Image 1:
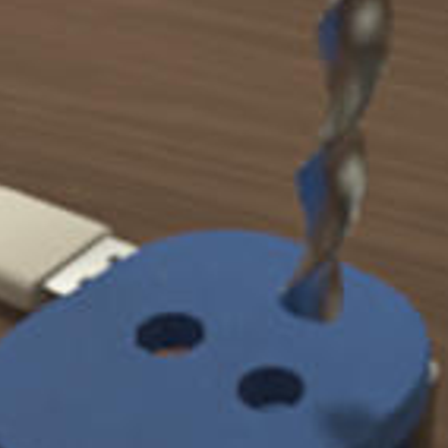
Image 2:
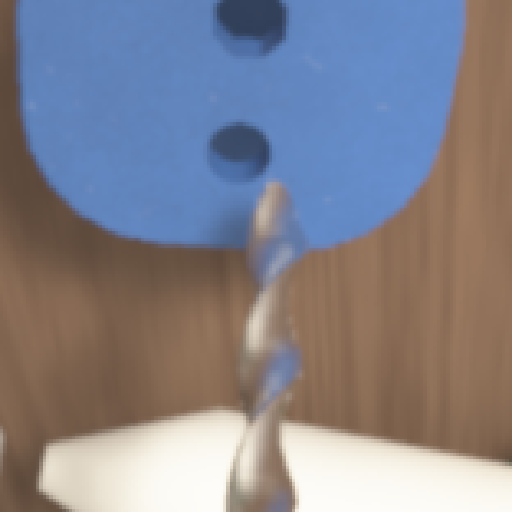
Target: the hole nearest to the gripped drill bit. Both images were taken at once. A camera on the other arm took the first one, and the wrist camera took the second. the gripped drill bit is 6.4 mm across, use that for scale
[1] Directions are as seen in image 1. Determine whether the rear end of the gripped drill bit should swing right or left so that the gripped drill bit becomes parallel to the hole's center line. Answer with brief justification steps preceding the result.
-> Leading end at (308,309)
30 mm back along its center line: (348,67)
If it were straight, that would be at (300,33)
The difference has a component of 44.0 px right
At about 11.83 px/mm, that's 44.0 / 11.83 = 3.7 mm
Its rear end leans asin(3.7 / 30) = 7° that way, so its leading end points left
Answer: left
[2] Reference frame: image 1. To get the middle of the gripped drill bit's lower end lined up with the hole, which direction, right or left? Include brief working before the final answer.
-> Leading end at (308,309), hole at (270,388)
Gap along the axis ≈ 8.0 mm
Pushed straight in, it lands at (309,371)
Its miss has a component of 39.2 px right
Scale that way ≈ 9.82 px/mm
Offset = 39.2 / 9.82 = 4.0 mm
Answer: left
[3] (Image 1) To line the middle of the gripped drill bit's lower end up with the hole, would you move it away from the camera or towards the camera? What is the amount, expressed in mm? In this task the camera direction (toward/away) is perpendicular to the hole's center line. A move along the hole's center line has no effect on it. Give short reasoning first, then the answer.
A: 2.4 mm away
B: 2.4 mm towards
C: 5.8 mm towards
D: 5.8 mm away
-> Image 1: leading end at (308,309), hole at (270,388)
Image 2: leading end at (280,204), hole at (238,153)
Let g be the gap along the axis, d the offset away from image 1's camera, and s the offset to the right in image 1
s ≈ 4.0 mm
In image 1 it looks 7.6 mm out along the axis: 0.75 g + 0.66 d - 0.01 s = 7.6
In image 2 it looks 5.2 mm out along the axis: 0.44 g - 0.52 d + 0.73 s = 5.2
Solving: g = 8.1 mm, d = 2.4 mm
Answer: B
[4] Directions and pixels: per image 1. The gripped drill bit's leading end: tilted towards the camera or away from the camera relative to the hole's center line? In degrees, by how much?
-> 10° away
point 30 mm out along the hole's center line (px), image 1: (259,129)
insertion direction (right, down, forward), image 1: [0.09, 0.79, 0.61]
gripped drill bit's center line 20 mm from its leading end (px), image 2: (271,344)
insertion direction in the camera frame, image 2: [0.01, -0.67, 0.74]
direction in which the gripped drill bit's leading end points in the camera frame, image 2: [0.08, -0.81, 0.58]
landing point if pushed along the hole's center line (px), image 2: (278,168)
